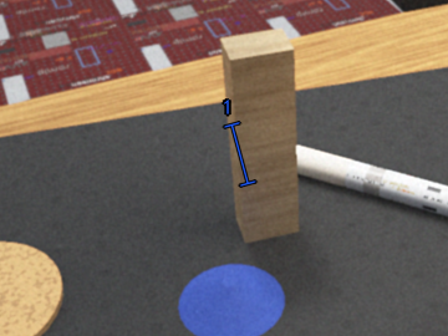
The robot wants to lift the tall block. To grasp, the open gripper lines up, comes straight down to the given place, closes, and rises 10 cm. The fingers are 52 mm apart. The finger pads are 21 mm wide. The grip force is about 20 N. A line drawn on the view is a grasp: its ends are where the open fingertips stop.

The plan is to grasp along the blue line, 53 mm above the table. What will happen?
It's held firmly, and lifts cleanly.
